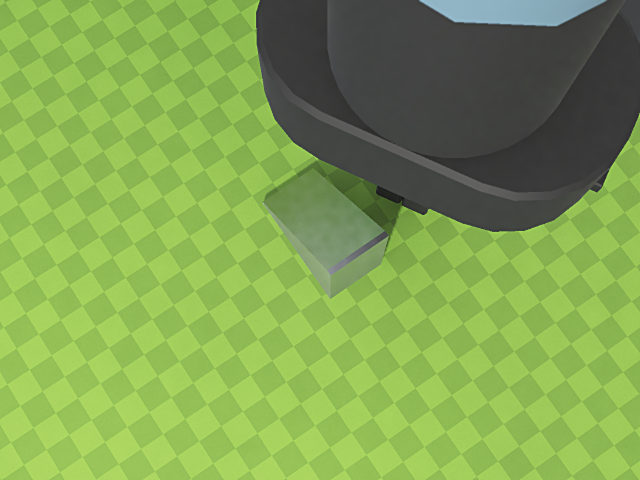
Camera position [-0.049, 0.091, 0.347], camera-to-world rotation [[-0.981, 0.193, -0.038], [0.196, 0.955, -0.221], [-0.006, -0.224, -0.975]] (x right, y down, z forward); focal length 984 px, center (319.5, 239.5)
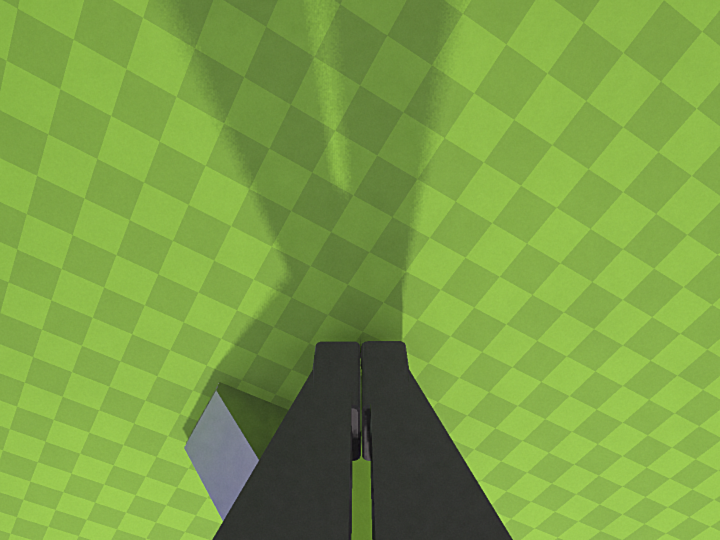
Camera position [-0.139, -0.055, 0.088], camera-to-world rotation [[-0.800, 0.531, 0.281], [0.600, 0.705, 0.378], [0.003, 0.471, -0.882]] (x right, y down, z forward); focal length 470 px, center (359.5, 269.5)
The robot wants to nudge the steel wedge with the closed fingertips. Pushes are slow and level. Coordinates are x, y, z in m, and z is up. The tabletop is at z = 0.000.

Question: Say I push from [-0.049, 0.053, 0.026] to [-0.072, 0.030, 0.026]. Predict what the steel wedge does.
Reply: It slides, and turns counterclockwise by about 30° (seen from above).
